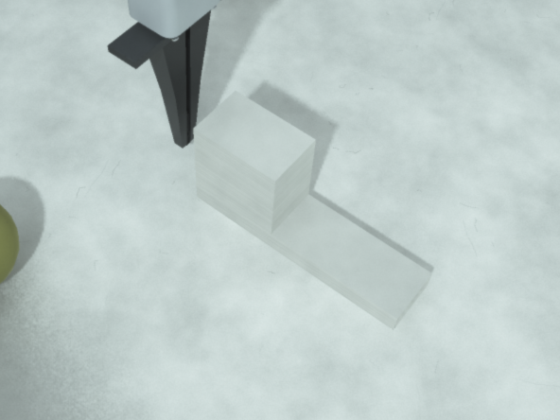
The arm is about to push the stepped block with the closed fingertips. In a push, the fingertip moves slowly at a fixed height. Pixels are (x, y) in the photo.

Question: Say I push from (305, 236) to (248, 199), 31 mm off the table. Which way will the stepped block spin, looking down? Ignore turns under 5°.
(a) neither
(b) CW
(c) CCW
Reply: b
